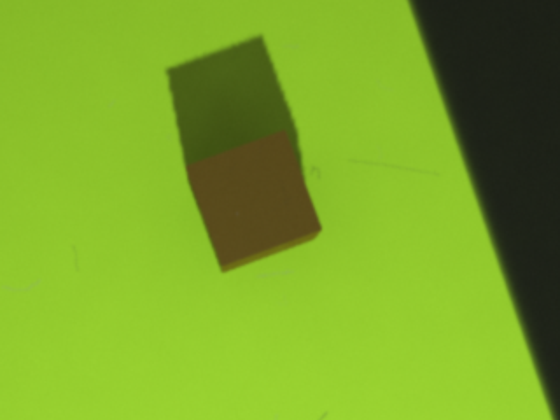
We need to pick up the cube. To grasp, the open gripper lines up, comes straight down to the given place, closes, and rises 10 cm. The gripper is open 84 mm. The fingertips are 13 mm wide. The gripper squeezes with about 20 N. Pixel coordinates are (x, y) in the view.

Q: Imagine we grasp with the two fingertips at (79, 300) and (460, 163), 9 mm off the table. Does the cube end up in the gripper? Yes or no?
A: Yes
